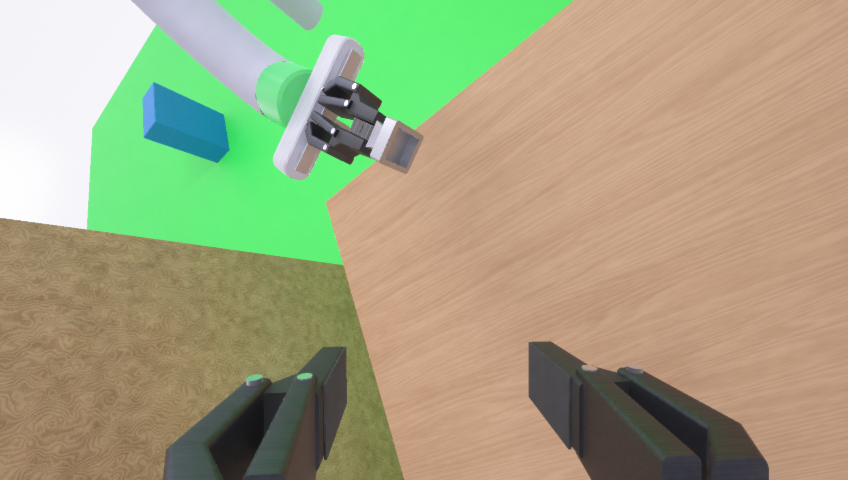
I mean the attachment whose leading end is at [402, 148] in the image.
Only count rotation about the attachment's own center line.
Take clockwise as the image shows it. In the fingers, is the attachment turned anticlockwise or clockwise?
anticlockwise
